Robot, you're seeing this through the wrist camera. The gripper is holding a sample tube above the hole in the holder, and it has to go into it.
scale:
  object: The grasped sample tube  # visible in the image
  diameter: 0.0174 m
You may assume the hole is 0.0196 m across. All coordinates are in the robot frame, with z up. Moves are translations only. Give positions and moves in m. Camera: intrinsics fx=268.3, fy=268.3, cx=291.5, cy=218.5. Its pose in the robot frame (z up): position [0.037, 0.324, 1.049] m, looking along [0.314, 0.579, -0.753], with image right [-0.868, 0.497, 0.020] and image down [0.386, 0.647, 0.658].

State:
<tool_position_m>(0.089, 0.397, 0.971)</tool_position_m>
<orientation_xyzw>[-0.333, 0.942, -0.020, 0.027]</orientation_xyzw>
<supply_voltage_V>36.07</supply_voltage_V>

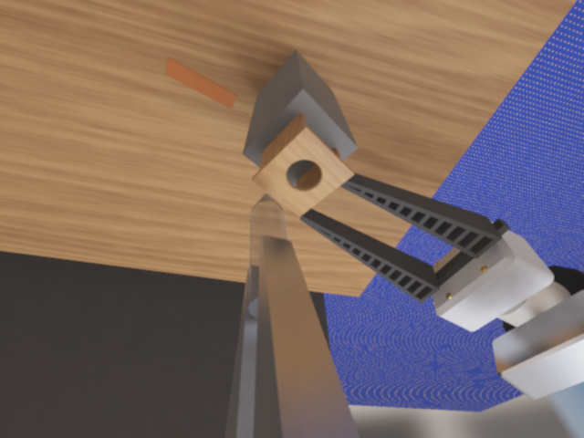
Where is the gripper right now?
(0.089, 0.397, 0.971)
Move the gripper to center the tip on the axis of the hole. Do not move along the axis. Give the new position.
(0.066, 0.398, 0.971)
